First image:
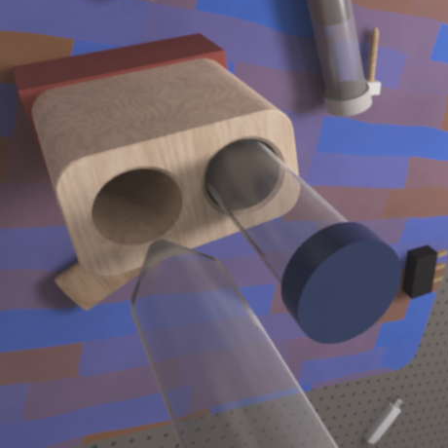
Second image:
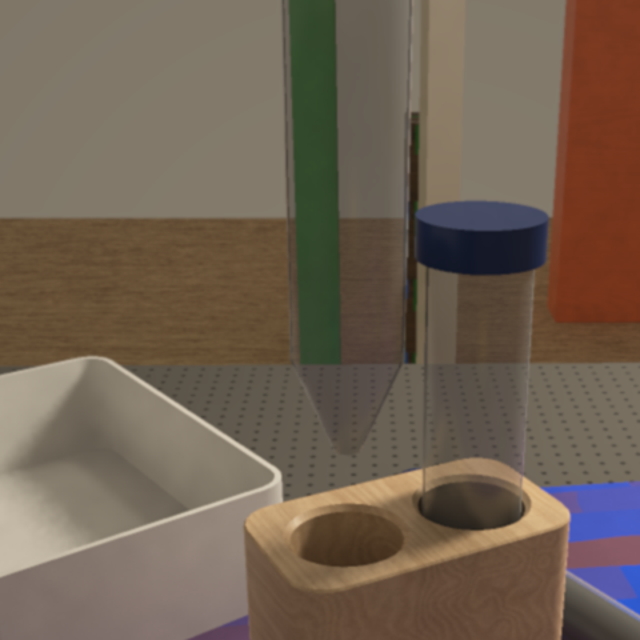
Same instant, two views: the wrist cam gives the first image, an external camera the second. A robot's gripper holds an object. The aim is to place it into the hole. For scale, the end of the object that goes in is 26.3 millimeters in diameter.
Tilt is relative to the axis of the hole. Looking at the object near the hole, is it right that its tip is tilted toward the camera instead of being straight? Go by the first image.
Yes
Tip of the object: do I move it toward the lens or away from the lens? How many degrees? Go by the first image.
Away from the lens, 2.1°
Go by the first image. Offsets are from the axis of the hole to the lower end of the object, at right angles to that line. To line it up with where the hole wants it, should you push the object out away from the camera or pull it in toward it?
Pull in
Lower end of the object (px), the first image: (159, 248)
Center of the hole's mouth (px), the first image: (140, 209)
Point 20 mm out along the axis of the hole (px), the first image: (155, 238)
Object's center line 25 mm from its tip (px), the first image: (183, 297)
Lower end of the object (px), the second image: (347, 448)
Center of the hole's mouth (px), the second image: (346, 533)
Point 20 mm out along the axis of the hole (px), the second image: (345, 461)
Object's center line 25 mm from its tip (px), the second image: (347, 352)
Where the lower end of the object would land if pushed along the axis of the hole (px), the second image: (348, 535)
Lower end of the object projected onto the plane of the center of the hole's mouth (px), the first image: (140, 213)
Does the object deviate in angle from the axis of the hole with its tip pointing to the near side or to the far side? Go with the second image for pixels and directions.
Far side
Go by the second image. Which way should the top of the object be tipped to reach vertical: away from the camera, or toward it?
away
